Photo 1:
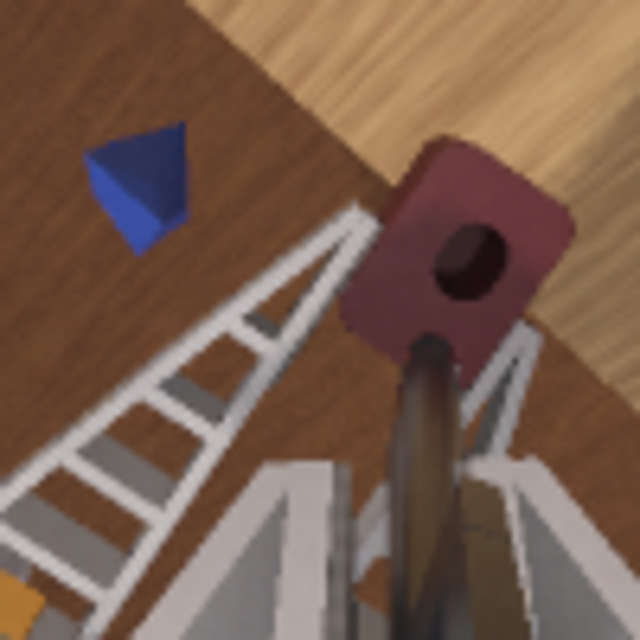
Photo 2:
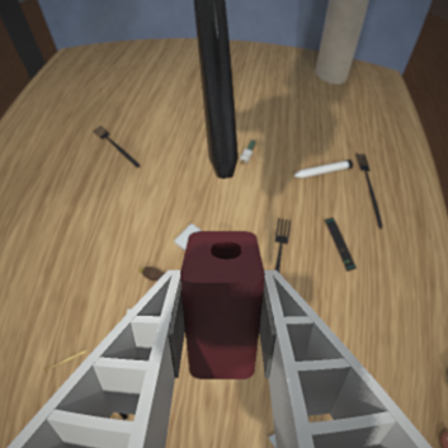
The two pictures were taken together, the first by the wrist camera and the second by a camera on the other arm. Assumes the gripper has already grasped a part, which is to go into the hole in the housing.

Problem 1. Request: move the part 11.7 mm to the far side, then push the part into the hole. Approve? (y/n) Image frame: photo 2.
No. Tilt the part's rear end 4° right, pivoting on its leading end. Roll it 17° clockwise, as seen from its rear end. Then make that move, and push it straight in.
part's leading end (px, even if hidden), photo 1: (427, 363)
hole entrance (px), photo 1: (471, 262)
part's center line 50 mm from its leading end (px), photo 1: (425, 438)
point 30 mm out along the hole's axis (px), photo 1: (493, 290)
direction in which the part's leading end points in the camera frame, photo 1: [0.03, -0.14, 0.99]
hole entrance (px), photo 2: (226, 249)
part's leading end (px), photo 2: (224, 176)
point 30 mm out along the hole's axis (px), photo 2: (226, 142)
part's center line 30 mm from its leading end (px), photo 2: (212, 38)
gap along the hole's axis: 24.3 mm
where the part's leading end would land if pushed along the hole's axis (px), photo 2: (224, 271)
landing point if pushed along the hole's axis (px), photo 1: (417, 332)
